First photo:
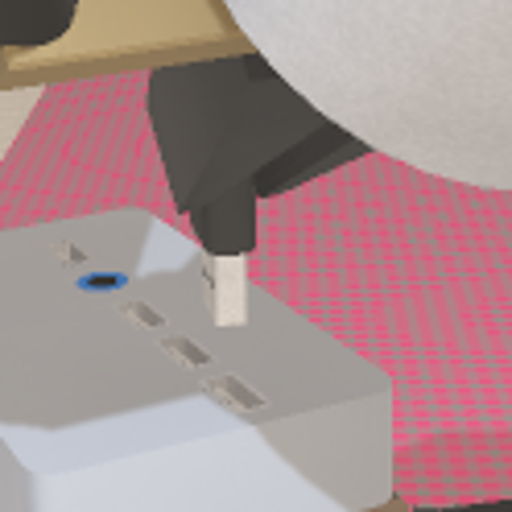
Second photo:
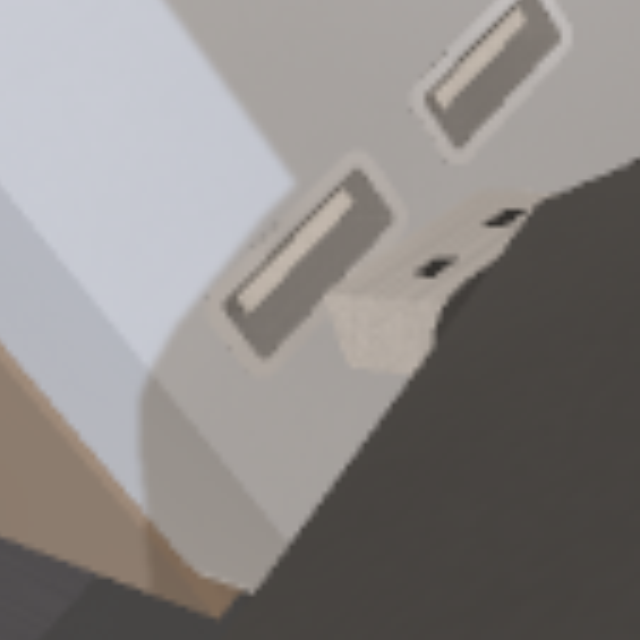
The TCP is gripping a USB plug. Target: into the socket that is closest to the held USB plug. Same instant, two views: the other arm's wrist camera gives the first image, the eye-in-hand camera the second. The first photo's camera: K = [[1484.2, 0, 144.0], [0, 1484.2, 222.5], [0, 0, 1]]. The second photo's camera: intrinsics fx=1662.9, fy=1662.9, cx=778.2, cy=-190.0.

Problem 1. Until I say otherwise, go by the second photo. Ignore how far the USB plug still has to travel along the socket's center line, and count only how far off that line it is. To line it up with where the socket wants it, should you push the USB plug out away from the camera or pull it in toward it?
Push out

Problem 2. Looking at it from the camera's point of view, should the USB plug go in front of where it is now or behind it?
behind

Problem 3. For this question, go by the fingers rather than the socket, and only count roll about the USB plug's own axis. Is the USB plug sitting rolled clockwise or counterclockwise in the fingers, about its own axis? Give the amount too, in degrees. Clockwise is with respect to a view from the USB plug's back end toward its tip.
16° clockwise

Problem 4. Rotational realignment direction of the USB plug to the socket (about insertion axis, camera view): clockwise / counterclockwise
counterclockwise

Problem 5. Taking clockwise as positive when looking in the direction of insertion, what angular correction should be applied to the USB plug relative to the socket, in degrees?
-16°

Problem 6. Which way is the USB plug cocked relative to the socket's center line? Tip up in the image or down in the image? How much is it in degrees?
1° down
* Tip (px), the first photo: (224, 313)
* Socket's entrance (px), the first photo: (234, 392)
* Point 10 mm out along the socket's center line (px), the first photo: (232, 334)
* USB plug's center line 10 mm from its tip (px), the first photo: (223, 251)
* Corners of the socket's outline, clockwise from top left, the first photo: (204, 381), (231, 375), (266, 404), (238, 411)
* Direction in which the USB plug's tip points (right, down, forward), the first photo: [0.04, 0.96, 0.28]
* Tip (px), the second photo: (415, 273)
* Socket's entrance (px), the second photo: (311, 260)
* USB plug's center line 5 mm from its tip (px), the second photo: (475, 279)
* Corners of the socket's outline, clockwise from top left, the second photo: (357, 163), (396, 219), (263, 363), (219, 305)
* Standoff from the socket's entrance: 0.015 m
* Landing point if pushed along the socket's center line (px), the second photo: (271, 258)
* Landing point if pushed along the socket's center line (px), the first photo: (228, 400)

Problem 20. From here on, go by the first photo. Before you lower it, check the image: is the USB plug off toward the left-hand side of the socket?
Yes

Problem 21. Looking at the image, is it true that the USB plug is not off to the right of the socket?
Yes
